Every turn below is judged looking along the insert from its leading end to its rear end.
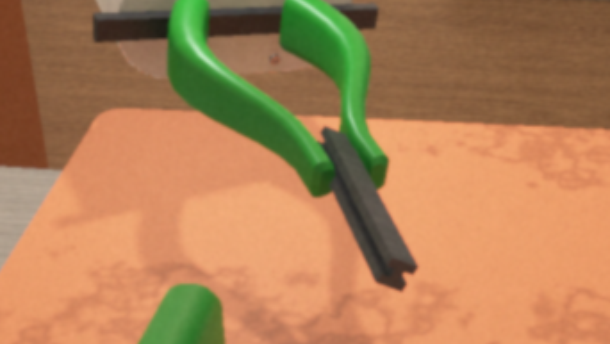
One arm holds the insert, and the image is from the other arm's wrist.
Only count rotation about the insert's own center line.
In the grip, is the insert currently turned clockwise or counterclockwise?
Clockwise

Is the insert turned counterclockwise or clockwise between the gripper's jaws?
Clockwise
